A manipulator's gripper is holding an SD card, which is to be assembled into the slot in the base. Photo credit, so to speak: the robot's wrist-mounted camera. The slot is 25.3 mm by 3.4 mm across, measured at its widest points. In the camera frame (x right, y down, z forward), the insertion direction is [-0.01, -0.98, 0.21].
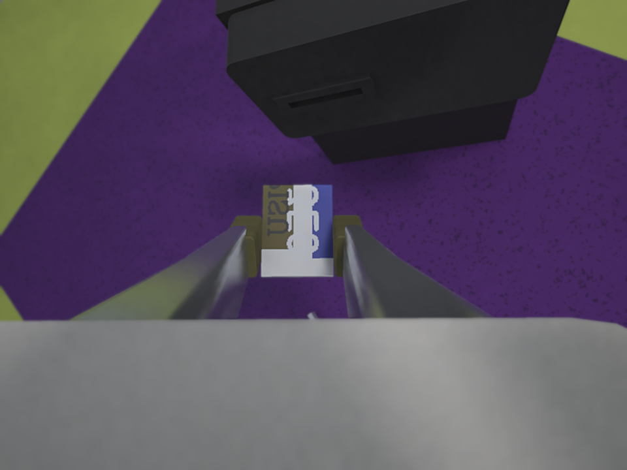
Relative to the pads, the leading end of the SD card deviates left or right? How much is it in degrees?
0°

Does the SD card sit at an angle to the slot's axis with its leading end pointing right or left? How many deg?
0°

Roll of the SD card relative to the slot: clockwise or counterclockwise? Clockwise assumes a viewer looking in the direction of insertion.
clockwise

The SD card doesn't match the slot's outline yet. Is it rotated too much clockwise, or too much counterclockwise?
It's rotated too much clockwise.

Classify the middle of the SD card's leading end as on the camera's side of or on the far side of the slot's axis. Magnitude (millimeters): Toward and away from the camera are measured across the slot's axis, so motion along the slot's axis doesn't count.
far side, 13.4 mm

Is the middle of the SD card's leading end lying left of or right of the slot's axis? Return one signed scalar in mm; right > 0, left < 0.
-9.3
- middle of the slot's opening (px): [324, 98]
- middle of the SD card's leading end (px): [297, 185]
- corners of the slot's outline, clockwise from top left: [287, 103], [360, 87], [363, 93], [291, 108]
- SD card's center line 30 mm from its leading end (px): [297, 270]
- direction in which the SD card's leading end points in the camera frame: [-0.01, -0.98, 0.21]
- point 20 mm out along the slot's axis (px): [325, 154]

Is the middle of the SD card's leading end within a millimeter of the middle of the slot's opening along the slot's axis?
no
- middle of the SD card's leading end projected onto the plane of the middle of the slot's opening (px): [297, 119]
